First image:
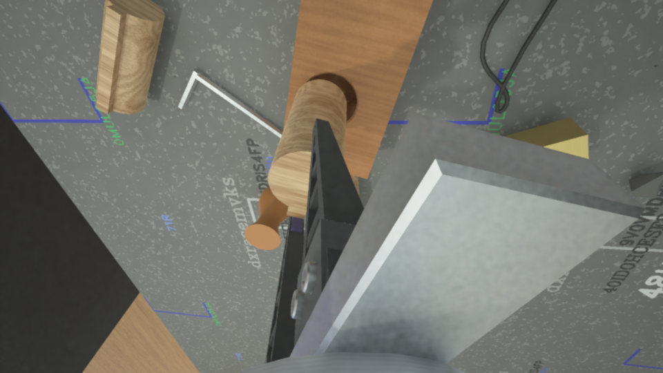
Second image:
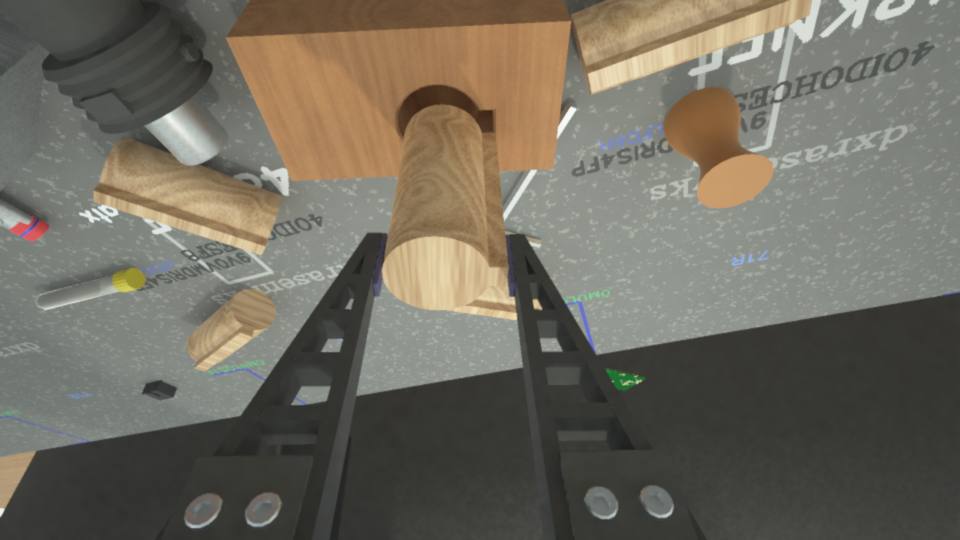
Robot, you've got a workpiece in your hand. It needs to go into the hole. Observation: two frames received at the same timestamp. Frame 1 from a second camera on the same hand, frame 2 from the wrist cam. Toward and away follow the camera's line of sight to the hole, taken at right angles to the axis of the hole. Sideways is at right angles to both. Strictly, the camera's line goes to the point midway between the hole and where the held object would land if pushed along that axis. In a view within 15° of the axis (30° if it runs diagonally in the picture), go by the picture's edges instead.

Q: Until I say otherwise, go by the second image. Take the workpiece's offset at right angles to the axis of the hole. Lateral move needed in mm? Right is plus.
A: -2 mm
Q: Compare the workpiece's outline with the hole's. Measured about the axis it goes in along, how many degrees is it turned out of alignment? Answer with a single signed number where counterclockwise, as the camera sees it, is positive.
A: -4 degrees
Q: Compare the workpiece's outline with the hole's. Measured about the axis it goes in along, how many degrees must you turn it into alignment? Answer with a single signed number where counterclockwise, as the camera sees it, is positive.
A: +4 degrees
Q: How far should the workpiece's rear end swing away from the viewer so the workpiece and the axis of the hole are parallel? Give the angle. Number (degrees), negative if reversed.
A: 6
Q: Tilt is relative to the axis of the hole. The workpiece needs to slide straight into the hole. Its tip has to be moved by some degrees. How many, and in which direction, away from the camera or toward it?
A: 6 degrees, toward the camera.
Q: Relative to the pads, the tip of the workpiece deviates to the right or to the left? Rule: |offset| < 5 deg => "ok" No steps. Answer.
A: ok
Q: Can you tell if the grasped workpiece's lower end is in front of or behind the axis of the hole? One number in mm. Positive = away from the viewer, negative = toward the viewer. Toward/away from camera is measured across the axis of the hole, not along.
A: 3
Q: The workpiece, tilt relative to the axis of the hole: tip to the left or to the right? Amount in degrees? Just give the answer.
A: 1 deg right
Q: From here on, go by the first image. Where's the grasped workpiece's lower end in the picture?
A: (320, 105)
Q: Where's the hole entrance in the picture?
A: (329, 101)
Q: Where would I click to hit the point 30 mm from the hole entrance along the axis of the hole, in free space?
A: (318, 129)
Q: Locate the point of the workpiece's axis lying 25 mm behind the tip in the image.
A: (315, 130)
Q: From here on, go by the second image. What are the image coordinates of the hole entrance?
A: (439, 125)
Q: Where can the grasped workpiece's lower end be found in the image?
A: (443, 141)
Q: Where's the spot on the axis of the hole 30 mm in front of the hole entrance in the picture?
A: (437, 185)
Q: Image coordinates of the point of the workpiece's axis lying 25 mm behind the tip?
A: (441, 185)
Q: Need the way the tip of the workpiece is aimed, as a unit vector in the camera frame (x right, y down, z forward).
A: [-0.03, -0.72, 0.69]
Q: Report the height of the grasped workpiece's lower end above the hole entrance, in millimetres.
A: 4
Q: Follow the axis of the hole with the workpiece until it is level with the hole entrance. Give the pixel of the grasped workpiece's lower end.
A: (444, 134)
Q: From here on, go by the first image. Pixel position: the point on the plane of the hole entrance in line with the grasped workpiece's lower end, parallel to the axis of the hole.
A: (321, 102)
